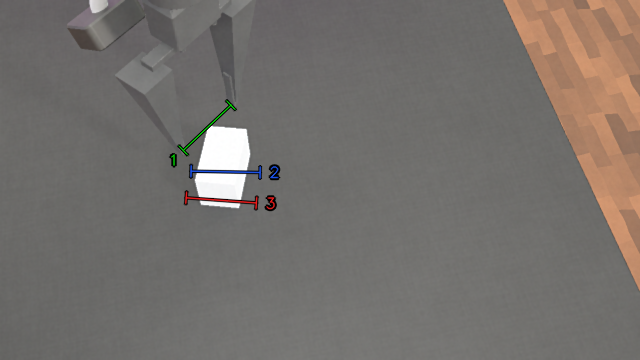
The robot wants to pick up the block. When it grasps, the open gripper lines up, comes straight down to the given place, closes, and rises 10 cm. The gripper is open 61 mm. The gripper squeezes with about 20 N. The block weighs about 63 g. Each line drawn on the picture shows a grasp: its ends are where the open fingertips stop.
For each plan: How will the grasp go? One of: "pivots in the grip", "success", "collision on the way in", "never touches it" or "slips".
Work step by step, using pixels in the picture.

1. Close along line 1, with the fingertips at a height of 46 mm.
Open fingertips: (183, 150) and (230, 105)
Way in: clear.
Between the pads: nothing. They close 10 mm short of it.
Answer: never touches it
